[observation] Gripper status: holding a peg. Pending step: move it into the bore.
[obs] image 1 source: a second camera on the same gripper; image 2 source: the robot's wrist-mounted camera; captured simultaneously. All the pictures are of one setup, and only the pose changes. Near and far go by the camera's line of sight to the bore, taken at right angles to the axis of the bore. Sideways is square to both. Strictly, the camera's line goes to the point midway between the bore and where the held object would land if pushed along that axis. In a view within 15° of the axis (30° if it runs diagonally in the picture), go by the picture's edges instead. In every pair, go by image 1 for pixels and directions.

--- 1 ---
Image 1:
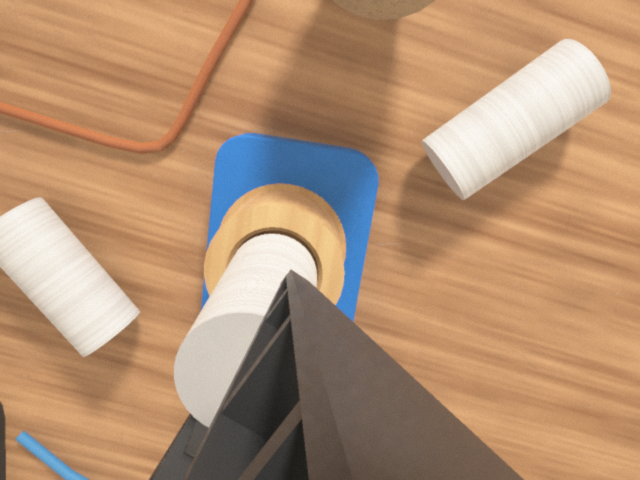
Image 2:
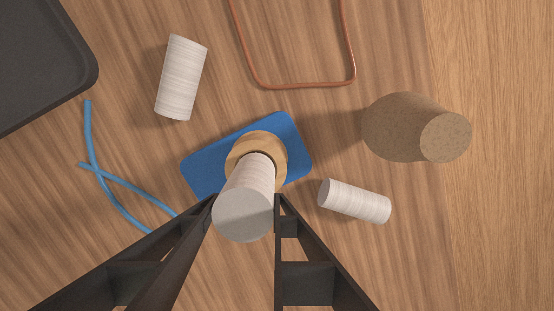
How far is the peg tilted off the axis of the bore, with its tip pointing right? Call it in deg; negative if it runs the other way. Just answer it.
0

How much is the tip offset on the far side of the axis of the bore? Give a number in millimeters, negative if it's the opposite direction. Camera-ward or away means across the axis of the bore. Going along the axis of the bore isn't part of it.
-0.2

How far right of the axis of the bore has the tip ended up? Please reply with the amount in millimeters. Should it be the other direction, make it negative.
-0.1

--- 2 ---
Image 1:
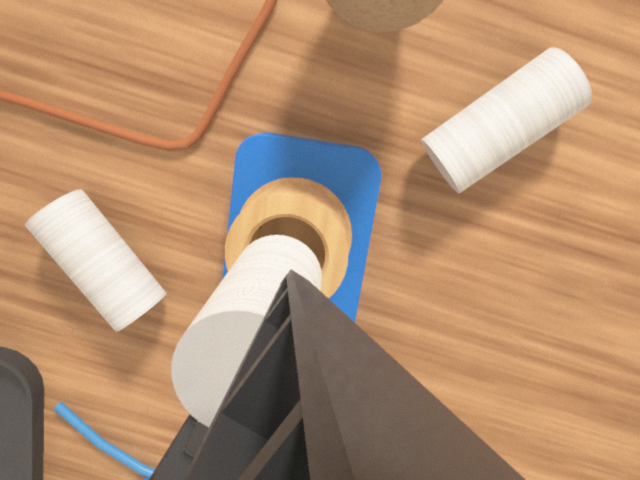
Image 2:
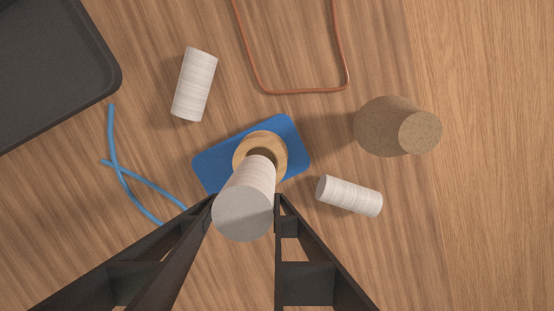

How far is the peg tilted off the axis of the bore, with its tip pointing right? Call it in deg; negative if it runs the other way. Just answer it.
0

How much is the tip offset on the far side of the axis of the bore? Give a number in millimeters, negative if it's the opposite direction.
0.0

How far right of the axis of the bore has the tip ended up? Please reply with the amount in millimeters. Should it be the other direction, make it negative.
0.1

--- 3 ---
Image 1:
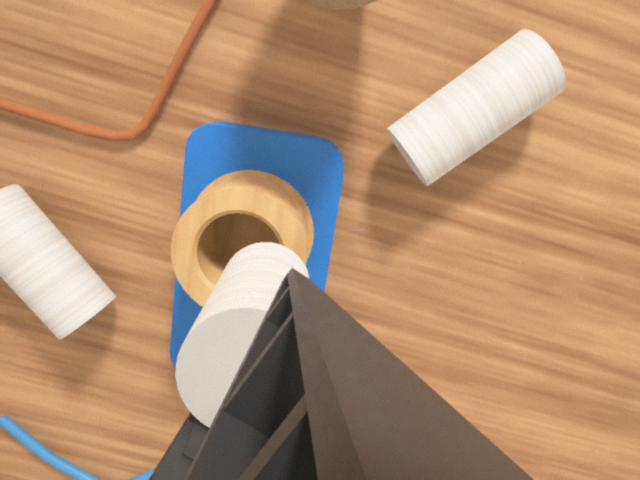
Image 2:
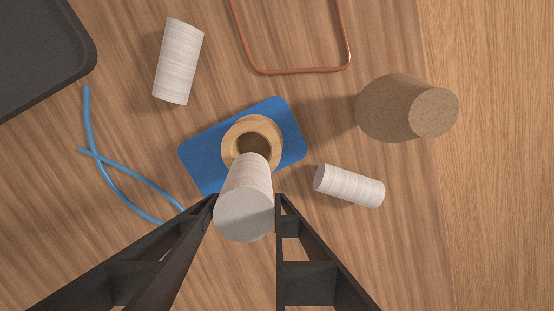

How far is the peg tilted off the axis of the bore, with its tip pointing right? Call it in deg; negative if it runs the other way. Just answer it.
-1

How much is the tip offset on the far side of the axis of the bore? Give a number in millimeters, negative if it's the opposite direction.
2.1

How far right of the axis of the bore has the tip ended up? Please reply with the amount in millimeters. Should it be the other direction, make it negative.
11.6

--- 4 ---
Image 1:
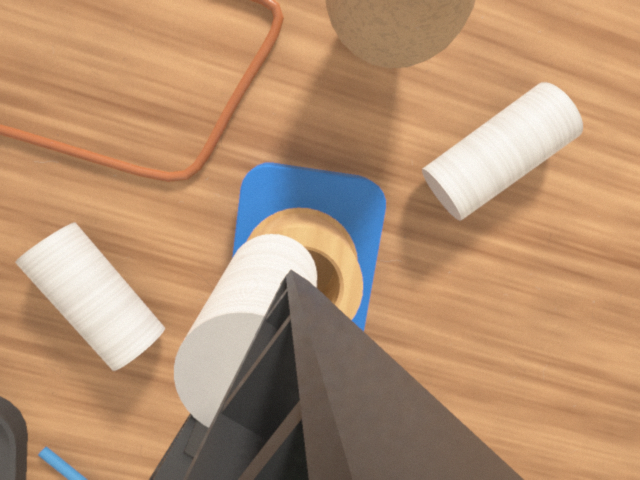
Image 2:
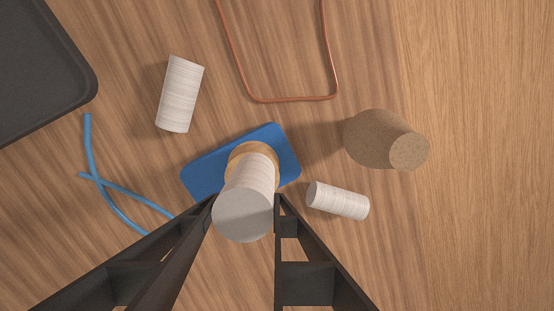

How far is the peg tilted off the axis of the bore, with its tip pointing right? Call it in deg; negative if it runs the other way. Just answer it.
3

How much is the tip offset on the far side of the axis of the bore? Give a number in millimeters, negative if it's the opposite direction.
-9.9

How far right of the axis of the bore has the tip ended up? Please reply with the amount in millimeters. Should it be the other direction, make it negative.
-9.4

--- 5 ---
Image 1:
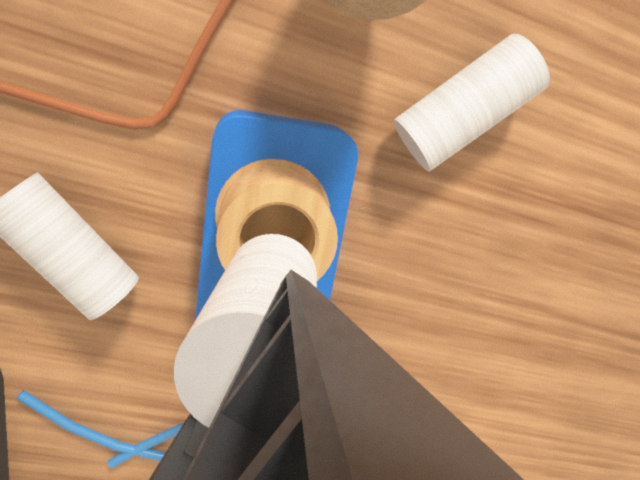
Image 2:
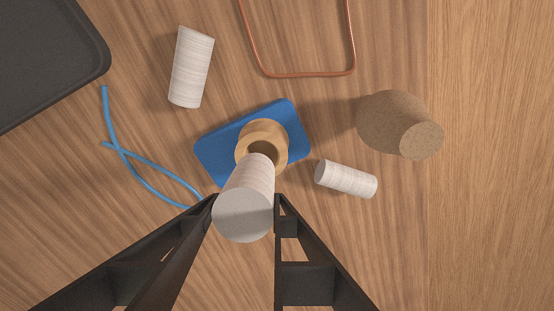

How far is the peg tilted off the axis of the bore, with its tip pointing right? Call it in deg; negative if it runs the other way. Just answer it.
8

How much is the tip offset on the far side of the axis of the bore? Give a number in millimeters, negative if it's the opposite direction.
-0.4

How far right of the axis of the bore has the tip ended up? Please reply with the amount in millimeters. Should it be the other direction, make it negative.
-3.3

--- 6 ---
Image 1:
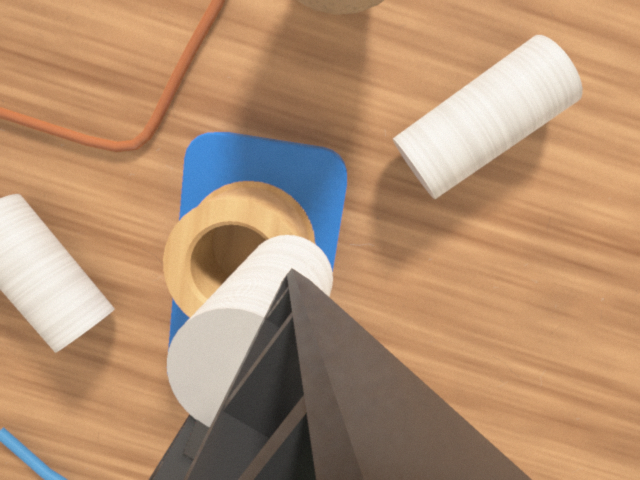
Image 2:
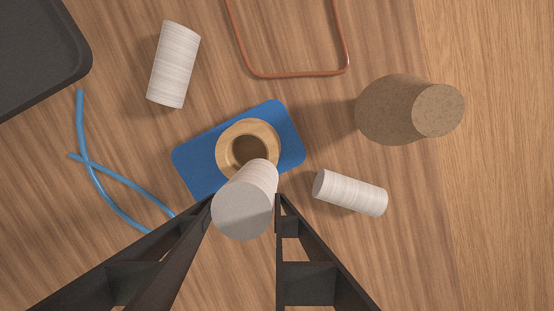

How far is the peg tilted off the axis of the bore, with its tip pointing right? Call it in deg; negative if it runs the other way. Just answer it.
3

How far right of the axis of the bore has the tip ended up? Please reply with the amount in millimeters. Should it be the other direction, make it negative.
16.5
